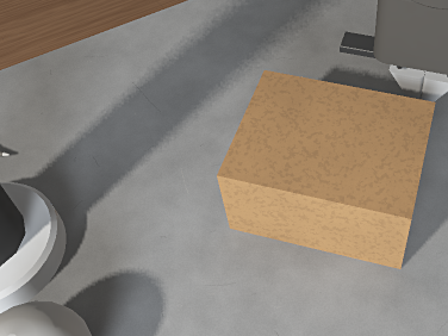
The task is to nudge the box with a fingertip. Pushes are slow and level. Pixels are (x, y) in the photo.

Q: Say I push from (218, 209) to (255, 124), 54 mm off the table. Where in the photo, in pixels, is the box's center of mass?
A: (330, 166)

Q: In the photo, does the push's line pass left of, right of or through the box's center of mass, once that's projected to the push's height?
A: Left of it

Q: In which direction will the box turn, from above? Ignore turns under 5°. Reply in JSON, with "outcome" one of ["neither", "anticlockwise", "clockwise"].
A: {"outcome": "clockwise"}
